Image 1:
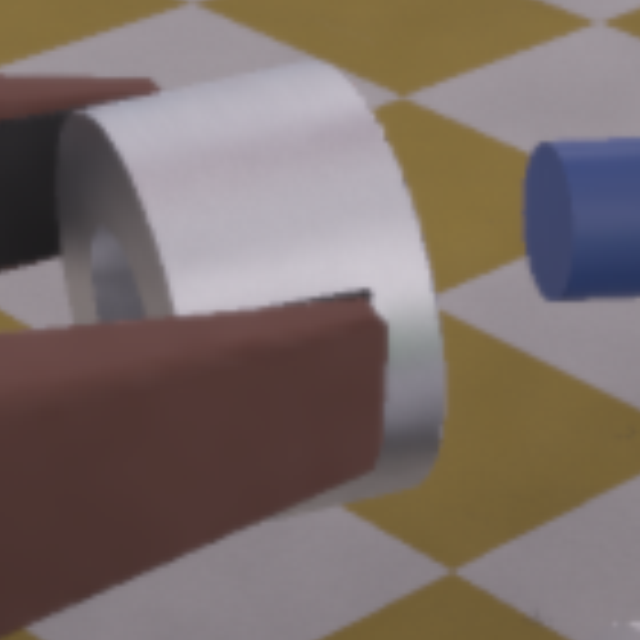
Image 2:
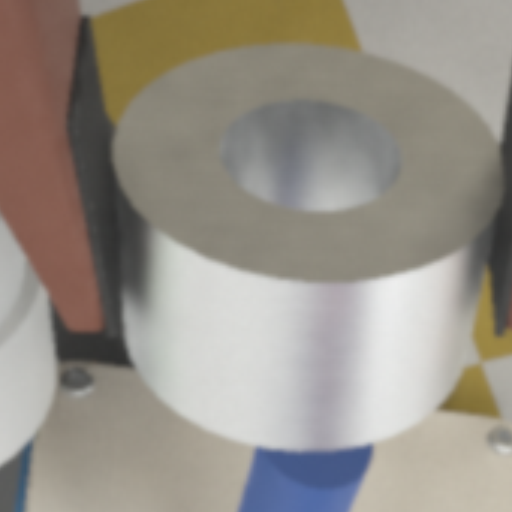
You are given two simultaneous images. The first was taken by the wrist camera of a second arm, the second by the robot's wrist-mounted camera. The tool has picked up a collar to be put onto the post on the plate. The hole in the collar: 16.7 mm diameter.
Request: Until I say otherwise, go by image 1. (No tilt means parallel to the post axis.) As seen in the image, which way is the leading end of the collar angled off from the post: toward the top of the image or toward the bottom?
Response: top
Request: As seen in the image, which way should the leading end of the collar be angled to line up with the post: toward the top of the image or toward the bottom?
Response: bottom
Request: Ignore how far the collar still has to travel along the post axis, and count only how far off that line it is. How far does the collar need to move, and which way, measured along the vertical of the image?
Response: 4 mm toward the top
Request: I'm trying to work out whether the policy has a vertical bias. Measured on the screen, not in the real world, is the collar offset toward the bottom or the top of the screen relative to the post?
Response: Bottom
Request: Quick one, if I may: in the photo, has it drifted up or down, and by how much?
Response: Down, 4 mm
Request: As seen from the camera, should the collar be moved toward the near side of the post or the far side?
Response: far
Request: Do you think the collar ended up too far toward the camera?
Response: Yes
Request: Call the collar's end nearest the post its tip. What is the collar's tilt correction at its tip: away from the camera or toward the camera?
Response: The tip needs 4° toward the camera.
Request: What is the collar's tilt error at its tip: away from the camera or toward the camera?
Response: The tip is off by 4° away from the camera.
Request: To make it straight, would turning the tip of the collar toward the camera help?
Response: Yes
